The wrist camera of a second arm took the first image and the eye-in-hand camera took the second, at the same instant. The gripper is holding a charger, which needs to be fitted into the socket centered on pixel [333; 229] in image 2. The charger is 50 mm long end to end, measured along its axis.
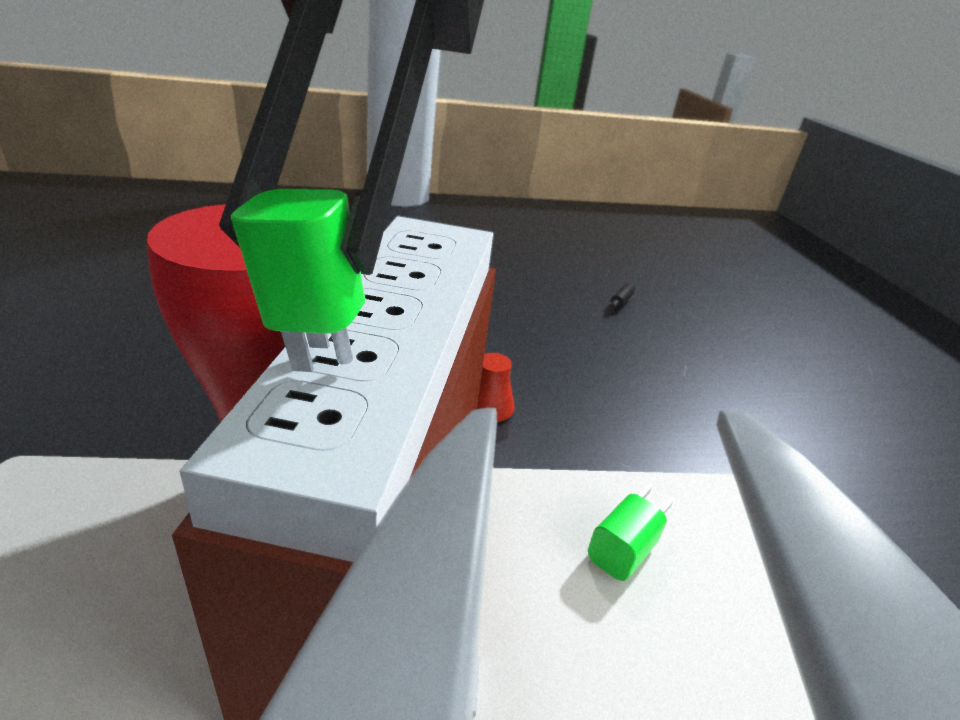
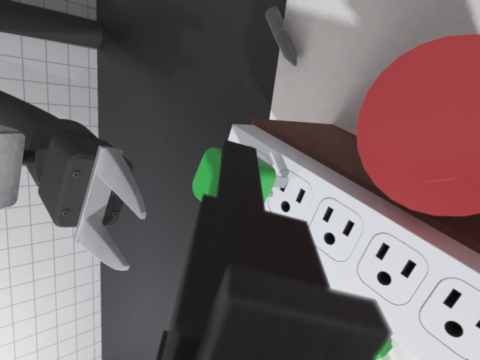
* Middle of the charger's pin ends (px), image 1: (327, 359)
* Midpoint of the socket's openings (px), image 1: (379, 307)
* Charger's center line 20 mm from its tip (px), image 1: (313, 303)
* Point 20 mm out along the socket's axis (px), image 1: (380, 258)
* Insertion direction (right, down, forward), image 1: [-0.11, 0.82, 0.56]
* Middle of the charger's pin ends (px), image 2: (274, 184)
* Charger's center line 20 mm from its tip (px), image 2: (252, 182)
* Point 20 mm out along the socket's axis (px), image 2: (312, 237)
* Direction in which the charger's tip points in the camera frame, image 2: [0.68, 0.07, 0.73]
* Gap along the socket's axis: 3.2 mm
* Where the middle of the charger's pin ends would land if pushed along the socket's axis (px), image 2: (278, 184)
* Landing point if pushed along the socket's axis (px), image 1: (327, 368)

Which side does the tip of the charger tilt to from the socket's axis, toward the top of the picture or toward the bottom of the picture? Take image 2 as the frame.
Down

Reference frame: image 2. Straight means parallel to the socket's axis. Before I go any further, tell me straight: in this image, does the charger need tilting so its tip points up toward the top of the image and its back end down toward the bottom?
Yes

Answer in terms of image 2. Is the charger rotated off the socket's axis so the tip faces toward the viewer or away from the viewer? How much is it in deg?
4 degrees away

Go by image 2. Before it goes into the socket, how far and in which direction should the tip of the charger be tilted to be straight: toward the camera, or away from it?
4° toward the camera

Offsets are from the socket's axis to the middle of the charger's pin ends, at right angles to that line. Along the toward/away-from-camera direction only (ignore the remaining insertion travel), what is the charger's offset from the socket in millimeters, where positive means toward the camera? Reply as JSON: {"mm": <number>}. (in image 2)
{"mm": -28.5}

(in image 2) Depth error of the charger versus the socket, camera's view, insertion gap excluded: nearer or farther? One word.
farther
